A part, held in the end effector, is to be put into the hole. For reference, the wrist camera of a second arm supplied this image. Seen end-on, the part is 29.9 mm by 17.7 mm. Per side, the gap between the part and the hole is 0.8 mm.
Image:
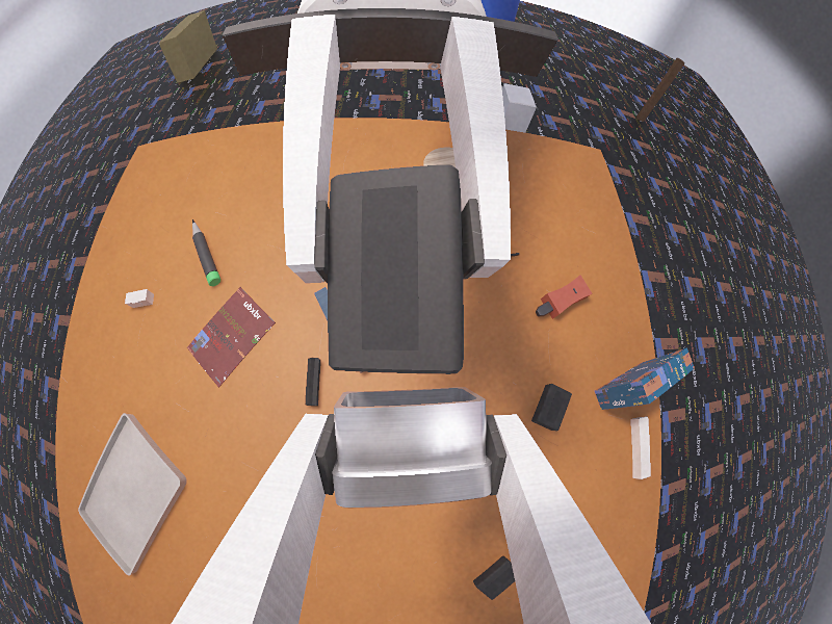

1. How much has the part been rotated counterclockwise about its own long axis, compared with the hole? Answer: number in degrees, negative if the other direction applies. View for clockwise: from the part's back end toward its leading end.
-15

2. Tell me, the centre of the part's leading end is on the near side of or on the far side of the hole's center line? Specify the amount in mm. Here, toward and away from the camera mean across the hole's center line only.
3.5 mm to the near side

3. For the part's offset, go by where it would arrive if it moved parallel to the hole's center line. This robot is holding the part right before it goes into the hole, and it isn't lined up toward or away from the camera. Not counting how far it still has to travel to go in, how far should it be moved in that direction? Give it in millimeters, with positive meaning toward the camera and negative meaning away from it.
-3.5 mm

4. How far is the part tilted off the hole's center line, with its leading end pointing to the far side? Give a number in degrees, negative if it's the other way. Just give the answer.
+5

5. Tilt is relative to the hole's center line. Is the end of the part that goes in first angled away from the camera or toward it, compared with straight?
away

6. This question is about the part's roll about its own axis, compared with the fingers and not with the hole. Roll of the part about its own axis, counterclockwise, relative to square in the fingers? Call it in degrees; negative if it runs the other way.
-16

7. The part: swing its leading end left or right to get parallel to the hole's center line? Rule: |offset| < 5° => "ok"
ok

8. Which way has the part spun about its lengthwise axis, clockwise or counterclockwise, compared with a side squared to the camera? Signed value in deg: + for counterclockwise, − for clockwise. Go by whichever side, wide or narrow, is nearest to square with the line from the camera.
-12
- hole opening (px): (407, 396)
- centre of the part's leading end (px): (399, 366)
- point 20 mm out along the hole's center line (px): (404, 316)
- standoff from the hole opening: 8.0 mm
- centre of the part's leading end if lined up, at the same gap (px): (406, 364)
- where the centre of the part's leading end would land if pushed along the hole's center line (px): (400, 399)
